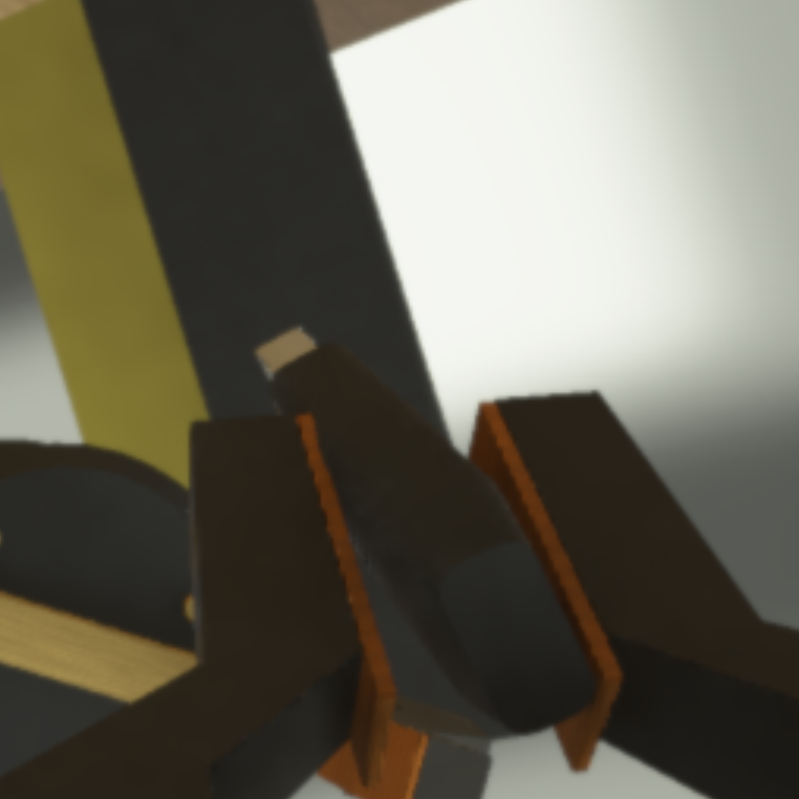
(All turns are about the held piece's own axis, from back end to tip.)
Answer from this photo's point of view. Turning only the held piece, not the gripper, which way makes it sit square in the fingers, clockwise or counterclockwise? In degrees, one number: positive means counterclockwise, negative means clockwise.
-24.7
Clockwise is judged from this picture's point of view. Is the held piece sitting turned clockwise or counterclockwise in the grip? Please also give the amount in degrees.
Counterclockwise, 24.7°
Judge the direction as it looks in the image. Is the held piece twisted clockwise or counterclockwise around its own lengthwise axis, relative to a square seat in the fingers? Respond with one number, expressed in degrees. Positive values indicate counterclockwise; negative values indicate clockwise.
24.7
